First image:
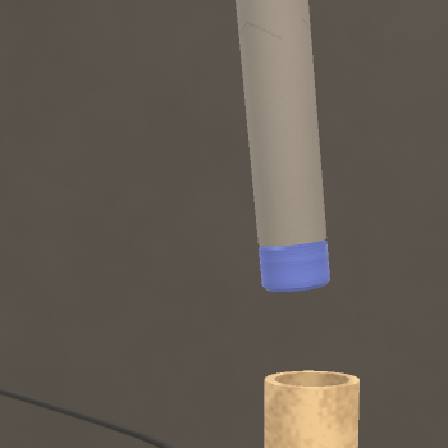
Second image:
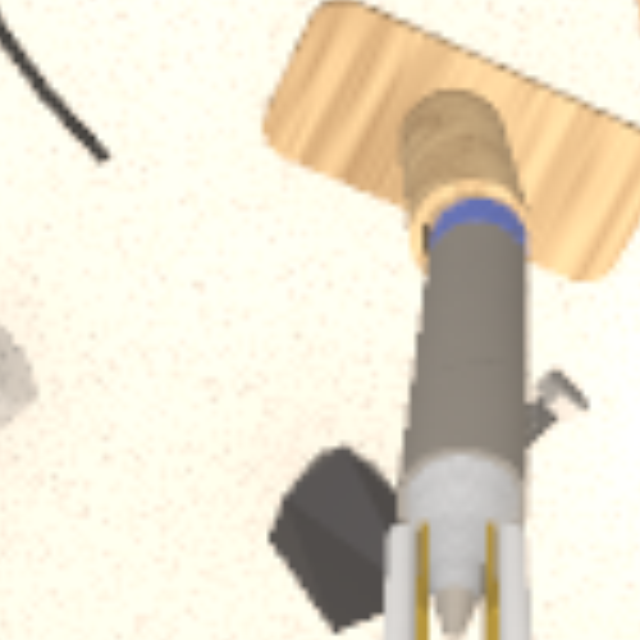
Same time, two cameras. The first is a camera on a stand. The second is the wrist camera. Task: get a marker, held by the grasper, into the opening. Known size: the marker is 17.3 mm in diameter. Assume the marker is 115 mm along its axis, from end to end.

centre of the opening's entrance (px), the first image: [312, 379]
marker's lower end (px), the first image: [296, 286]
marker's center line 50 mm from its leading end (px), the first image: [279, 83]
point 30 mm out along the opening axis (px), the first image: [313, 259]
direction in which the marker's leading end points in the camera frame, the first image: [0.10, 0.96, 0.26]
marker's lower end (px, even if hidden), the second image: [479, 240]
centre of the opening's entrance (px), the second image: [471, 237]
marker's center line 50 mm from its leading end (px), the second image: [470, 373]
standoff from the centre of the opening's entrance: 22.5 mm
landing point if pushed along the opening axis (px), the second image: [469, 194]
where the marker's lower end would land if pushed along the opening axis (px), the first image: [295, 373]
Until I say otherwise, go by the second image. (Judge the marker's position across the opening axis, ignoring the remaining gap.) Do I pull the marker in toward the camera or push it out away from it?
Push it out away from the camera, 8.9 mm.
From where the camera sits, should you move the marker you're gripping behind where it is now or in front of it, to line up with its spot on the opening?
Behind
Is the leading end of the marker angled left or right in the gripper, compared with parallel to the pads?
right
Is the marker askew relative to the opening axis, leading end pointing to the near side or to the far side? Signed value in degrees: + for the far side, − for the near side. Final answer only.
1
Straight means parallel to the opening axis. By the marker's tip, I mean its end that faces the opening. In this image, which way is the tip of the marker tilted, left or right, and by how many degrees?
Right, 6 degrees
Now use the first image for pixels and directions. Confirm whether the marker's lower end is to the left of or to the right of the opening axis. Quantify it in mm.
left, 4.3 mm
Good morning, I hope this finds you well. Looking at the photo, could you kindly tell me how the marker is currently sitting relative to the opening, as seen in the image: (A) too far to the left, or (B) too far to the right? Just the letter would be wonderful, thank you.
A
